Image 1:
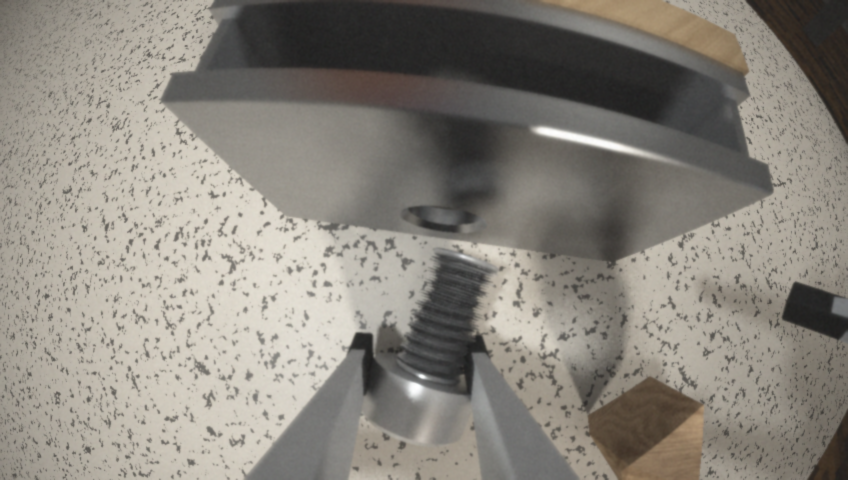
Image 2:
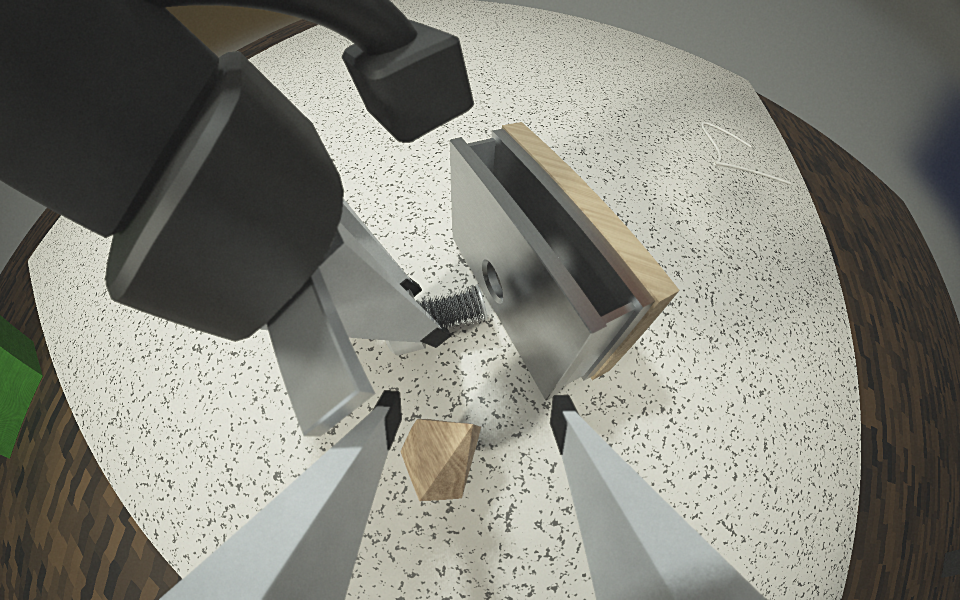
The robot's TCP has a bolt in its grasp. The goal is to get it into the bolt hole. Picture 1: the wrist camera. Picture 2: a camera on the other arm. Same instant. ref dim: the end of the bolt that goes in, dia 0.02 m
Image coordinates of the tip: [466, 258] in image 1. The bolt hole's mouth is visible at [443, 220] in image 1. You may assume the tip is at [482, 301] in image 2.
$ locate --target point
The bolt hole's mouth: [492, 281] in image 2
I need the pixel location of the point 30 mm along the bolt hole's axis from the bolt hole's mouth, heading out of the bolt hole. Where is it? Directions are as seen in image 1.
[428, 328]

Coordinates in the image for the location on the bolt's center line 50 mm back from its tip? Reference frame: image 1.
[409, 421]

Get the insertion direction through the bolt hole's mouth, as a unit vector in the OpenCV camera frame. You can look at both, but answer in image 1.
[0.14, -0.96, 0.24]

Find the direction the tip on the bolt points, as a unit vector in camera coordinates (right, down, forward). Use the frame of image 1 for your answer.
[0.32, -0.94, 0.11]

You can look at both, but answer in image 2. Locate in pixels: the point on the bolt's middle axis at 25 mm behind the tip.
[434, 314]

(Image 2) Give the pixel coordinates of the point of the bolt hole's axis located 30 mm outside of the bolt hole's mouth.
[438, 301]

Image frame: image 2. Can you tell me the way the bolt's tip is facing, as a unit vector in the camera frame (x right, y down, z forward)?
[0.96, -0.26, 0.07]

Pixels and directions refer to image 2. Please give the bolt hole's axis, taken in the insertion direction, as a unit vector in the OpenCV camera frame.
[0.90, -0.35, 0.26]

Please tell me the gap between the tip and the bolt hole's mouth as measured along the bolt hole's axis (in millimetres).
9.3 mm

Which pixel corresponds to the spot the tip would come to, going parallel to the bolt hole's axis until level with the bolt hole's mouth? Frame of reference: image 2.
[498, 295]

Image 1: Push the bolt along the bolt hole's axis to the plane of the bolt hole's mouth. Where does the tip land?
[470, 226]

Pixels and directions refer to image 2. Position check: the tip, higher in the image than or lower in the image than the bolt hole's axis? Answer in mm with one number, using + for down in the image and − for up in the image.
7.8

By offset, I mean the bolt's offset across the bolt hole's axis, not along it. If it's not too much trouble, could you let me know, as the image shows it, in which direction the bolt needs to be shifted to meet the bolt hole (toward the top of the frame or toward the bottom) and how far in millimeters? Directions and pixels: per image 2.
Toward the top of the frame, 7.8 mm

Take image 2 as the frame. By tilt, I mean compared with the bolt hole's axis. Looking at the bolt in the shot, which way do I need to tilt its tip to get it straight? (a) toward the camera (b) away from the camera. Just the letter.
b

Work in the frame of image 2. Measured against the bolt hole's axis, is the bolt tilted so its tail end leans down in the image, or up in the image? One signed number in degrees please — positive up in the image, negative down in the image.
5.8

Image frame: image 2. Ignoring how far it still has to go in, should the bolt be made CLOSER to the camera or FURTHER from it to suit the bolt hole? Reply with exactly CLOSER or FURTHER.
FURTHER

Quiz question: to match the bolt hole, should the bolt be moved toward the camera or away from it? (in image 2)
Away from it

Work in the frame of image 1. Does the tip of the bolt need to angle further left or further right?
Further left

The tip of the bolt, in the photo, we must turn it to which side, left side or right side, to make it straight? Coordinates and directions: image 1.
left

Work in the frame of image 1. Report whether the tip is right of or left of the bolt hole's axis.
Right

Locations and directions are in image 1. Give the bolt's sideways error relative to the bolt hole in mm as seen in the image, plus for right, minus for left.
+7.8 mm

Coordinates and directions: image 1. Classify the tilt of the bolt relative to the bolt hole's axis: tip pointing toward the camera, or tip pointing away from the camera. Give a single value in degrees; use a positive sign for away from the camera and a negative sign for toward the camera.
-6.0

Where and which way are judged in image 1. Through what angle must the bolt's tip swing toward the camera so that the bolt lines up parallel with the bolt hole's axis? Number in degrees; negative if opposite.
-6.0
